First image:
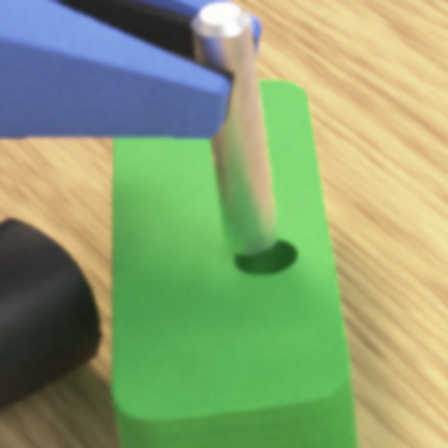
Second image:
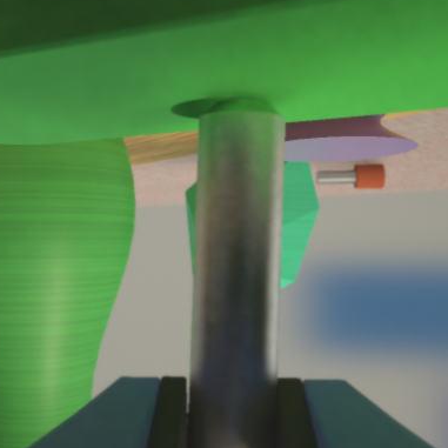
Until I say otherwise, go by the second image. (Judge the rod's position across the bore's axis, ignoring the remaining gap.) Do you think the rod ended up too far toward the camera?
Yes
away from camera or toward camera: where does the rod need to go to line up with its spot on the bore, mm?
away from camera, 2.7 mm
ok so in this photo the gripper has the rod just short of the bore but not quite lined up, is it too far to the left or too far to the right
too far to the right
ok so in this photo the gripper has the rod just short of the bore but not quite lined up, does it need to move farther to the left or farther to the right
farther to the left
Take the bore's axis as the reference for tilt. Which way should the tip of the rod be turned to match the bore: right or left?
Left
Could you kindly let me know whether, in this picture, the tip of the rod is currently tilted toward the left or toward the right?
The tip is tilted toward the right.
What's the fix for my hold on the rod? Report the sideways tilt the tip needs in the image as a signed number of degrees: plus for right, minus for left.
-3°
